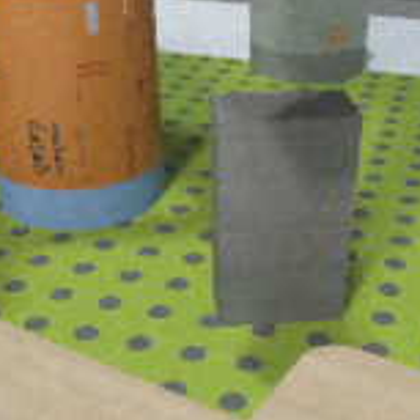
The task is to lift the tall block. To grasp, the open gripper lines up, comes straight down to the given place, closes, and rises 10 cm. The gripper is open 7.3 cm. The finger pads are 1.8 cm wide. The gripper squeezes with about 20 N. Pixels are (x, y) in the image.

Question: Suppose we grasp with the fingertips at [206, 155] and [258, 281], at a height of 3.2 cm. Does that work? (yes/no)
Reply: yes
